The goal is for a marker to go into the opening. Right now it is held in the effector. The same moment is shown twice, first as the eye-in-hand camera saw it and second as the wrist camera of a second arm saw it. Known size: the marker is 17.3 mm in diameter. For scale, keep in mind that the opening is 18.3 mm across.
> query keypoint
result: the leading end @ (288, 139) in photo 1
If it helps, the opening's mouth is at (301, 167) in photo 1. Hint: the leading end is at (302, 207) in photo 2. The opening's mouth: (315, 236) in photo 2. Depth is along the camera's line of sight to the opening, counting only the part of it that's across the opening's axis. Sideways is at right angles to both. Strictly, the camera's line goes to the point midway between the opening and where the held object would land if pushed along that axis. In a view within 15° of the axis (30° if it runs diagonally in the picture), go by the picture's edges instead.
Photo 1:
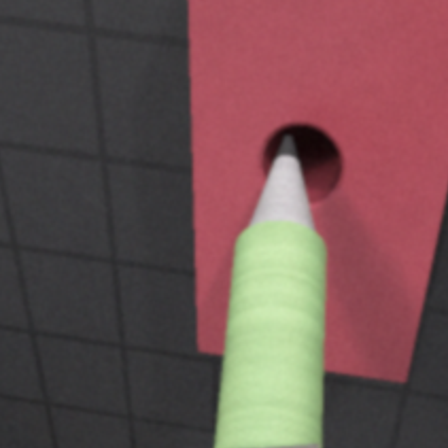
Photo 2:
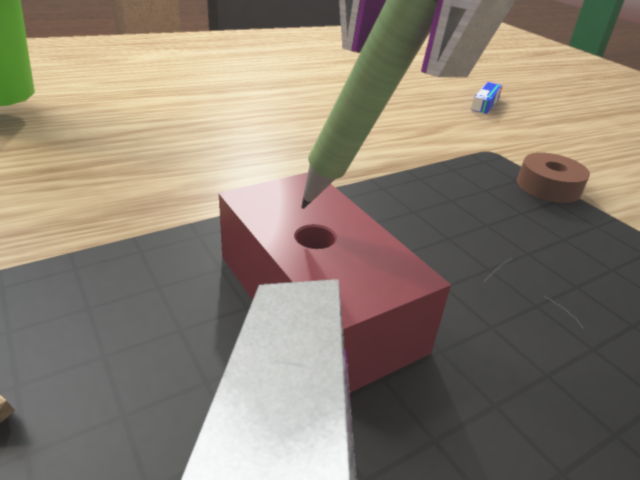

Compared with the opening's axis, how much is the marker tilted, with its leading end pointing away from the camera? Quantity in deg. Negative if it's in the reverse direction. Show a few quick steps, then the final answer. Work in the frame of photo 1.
Leading end at (288, 139)
50 mm back along its center line: (274, 343)
If it were straight, that would be at (234, 251)
The difference has a component of 79.8 px farther from the camera
At about 5.12 px/mm, that's 79.8 / 5.12 = 15.6 mm
Its tail end leans asin(15.6 / 50) = 18° that way, so its leading end points closer to the camera
=> -18
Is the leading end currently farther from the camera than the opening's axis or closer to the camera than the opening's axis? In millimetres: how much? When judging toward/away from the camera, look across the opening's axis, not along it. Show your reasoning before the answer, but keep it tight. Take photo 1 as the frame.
Photo 1: leading end at (288, 139), opening at (301, 167)
Photo 2: leading end at (302, 207), opening at (315, 236)
Let g be the gap along the axis, d the offset away from photo 1's camera, and s the offset to the right in photo 1
s ≈ -5.0 mm
In photo 1 it looks -4.0 mm out along the axis: 0.39 g + 0.92 d + 0.03 s = -4.0
In photo 2 it looks 12.9 mm out along the axis: 0.82 g - 0.56 d + 0.14 s = 12.9
Solving: g = 10.6 mm, d = -8.7 mm
=> 8.7 mm closer
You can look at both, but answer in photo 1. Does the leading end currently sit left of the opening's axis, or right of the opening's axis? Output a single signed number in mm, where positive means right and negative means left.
-5.0
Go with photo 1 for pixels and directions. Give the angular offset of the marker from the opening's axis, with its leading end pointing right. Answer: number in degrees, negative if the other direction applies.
-15
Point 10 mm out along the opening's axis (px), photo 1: (294, 185)
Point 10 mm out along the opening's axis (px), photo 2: (316, 218)
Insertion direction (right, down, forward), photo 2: [-0.07, 0.81, 0.58]
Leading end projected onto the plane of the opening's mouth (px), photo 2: (301, 226)
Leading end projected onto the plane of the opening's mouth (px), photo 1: (296, 122)
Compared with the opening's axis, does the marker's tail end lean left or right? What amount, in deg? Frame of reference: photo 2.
18 degrees right
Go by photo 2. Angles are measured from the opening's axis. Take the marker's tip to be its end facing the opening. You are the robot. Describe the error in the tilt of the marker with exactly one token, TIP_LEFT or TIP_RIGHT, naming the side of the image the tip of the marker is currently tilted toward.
TIP_LEFT
